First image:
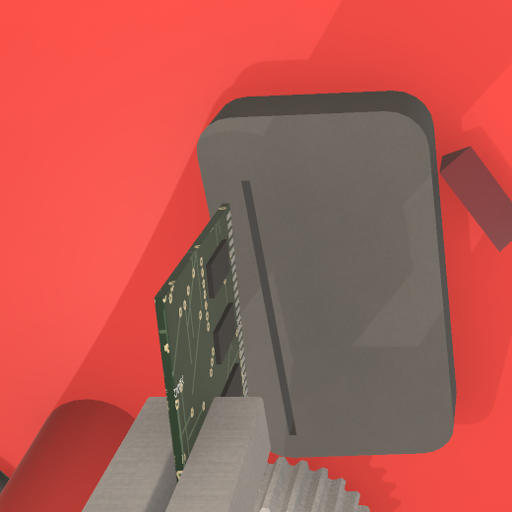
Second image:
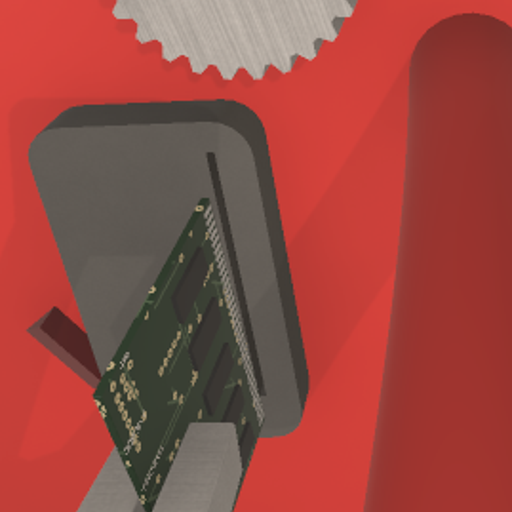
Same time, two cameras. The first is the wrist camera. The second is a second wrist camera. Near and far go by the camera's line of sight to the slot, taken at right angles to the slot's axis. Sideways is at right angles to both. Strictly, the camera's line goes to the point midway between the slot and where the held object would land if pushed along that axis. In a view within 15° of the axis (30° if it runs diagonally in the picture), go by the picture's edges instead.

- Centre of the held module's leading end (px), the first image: (241, 355)
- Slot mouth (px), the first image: (270, 317)
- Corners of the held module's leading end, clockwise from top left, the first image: (222, 209), (230, 209), (257, 489), (250, 489)
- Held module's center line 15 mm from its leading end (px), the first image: (227, 388)
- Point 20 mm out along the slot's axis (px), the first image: (248, 368)
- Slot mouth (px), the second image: (238, 285)
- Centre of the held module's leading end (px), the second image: (237, 320)
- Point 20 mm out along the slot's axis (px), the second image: (218, 335)
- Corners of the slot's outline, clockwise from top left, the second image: (206, 157), (215, 157), (265, 392), (258, 393)
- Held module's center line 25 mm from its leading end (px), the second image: (200, 407)
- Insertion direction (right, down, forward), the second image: [0.00, -0.50, 0.87]
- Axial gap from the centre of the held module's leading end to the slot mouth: 14.9 mm
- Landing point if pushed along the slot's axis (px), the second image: (251, 283)
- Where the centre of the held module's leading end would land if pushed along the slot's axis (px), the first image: (257, 318)

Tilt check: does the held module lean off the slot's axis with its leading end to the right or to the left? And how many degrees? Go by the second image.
Right, 1.1°

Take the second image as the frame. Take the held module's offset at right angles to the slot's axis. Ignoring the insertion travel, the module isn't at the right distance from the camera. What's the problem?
It's too close to the camera.

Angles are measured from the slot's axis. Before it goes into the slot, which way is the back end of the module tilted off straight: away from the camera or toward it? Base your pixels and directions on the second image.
The back end is tilted 10.8° away from the camera.

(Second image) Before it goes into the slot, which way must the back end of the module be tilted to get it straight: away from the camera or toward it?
The back end must be tilted 10.8° toward the camera.

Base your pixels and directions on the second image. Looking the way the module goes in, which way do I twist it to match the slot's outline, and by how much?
Counterclockwise, 2.6°

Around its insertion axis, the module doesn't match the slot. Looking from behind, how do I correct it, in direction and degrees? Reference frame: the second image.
Counter-clockwise by 2.6°
